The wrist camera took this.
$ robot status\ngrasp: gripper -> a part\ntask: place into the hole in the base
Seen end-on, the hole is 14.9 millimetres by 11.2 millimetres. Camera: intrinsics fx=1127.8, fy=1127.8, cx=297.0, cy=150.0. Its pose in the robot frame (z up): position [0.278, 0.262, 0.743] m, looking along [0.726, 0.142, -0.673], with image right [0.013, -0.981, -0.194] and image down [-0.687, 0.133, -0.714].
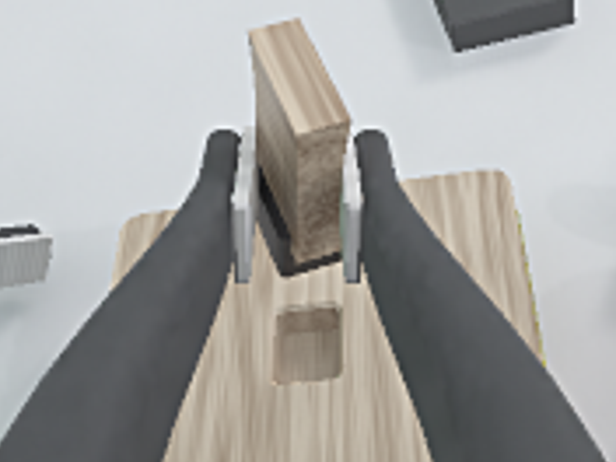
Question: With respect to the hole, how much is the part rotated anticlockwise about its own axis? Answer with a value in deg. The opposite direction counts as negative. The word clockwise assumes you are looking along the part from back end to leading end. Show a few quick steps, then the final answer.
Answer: Across its leading end, its midline runs from (266, 243) to (328, 225)
Matched to the hole, that would run from (264, 234) to (330, 234)
So it's rolled about 20° anticlockwise
Answer: 20
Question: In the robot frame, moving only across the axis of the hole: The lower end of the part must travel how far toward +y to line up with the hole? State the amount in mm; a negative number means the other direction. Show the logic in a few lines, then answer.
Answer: Move to the right ≈ -3.7 mm, along [0.24, -0.97, 0.00]
Move away from the viewer ≈ 4.4 mm, along [0.97, 0.24, 0.00]
y: -3.7 × -0.97 + 4.4 × 0.24 = 4.6 mm
Answer: 4.6
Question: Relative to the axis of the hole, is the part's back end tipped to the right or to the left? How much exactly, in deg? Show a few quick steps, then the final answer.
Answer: Leading end at (297, 234)
30 mm back along its center line: (297, 96)
If it were straight, that would be at (252, 78)
The difference has a component of 37.6 px to the right
At about 7.9 px/mm, that's 37.6 / 7.9 = 4.8 mm
Its back end leans asin(4.8 / 30) = 9° that way, so its leading end points to the left
Answer: Right, 9 degrees
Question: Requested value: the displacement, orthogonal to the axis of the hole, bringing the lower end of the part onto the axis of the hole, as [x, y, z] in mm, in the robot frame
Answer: [3.4, 4.7, 0.0]
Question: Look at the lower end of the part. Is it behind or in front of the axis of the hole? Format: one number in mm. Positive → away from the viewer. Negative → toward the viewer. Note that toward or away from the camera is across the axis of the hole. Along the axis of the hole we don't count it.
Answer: -4.4
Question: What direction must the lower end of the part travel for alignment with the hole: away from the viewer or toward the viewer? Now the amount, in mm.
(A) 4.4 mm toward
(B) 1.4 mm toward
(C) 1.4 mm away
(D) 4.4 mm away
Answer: D
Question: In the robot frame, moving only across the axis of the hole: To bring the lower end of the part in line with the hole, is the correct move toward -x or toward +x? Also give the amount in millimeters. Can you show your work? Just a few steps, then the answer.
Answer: Move to the right ≈ -3.7 mm, along [0.24, -0.97, 0.00]
Move away from the viewer ≈ 4.4 mm, along [0.97, 0.24, 0.00]
x: -3.7 × 0.24 + 4.4 × 0.97 = 3.4 mm
Answer: +x, 3.4 mm
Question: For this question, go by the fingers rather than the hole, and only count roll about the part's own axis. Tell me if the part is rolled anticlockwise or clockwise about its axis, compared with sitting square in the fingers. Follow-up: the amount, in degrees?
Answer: Anticlockwise, 20 degrees
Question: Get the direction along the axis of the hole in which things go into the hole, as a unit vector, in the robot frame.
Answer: [0.00, 0.00, -1.00]
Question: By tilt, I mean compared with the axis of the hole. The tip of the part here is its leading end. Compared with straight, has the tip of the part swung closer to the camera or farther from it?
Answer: farther
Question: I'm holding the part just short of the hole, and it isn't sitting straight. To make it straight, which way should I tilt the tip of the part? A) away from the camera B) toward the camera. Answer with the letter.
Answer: B
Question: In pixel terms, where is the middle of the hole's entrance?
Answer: (305, 342)
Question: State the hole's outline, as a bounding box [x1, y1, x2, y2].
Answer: [271, 303, 339, 383]
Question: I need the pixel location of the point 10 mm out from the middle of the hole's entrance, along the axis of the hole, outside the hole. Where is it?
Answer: (293, 304)
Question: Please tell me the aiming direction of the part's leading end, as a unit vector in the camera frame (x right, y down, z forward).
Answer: [0.00, 0.63, 0.77]
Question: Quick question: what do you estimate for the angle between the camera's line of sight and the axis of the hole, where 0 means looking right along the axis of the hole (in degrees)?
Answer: 38 degrees
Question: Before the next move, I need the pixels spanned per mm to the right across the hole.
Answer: 6.0
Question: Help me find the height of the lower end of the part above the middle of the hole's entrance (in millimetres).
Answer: 30.0 mm
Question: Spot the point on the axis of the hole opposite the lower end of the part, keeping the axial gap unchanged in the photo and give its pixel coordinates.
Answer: (267, 221)
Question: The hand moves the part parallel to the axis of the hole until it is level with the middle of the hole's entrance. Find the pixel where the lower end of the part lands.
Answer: (333, 356)
